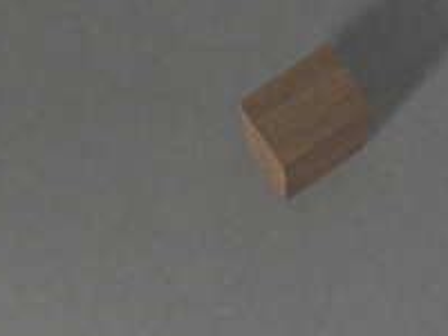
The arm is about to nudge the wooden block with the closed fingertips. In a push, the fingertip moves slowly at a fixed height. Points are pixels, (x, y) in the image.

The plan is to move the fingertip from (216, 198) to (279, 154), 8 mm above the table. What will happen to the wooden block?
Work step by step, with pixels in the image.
In the image, it goes mostly right.
The center of mass is at (305, 127). Projected to the push's height, it's at (305, 136).
The push's line passes through the center of mass.
Pushing right, through the center of mass, slides it with almost no turn.
Answer: It slides along with almost no turn.
